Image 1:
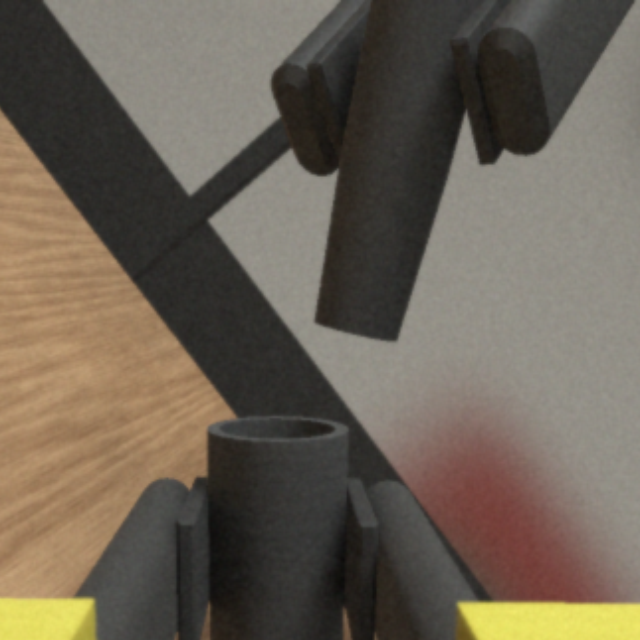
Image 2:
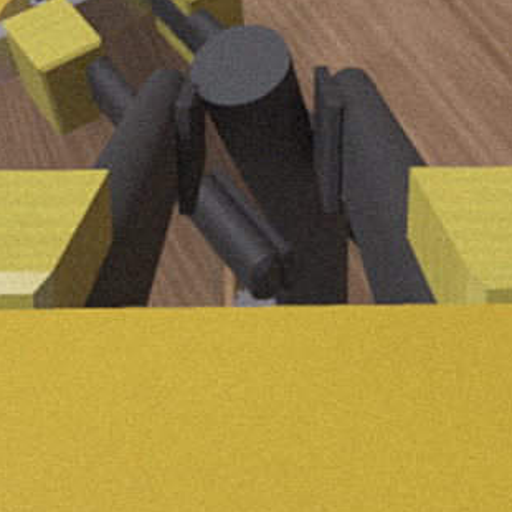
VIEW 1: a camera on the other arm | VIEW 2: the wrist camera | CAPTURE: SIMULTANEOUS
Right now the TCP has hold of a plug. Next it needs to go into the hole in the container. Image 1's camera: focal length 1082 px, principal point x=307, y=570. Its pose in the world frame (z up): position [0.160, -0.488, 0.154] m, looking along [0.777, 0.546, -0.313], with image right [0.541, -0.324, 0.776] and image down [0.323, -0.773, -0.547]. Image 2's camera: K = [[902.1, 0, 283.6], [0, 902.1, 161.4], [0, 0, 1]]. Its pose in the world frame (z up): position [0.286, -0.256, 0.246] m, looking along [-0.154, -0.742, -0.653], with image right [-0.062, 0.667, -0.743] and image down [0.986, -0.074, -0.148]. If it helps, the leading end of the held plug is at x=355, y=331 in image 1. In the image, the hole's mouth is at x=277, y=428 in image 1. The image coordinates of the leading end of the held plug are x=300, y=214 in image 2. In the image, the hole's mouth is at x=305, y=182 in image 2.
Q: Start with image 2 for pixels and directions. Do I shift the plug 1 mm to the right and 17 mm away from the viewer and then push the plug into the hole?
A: Not yet. Tilt the plug's rear end 10° to the right and 7° away from the viewer, pivoting on its tip. Then make that move, and push it straight in.
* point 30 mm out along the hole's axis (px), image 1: x=278, y=183
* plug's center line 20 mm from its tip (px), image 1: x=390, y=183
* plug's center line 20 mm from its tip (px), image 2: x=277, y=156
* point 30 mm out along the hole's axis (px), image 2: x=300, y=79
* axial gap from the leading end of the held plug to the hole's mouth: 11 mm
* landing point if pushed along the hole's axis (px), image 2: x=303, y=249
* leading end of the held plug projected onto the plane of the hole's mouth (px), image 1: x=353, y=411
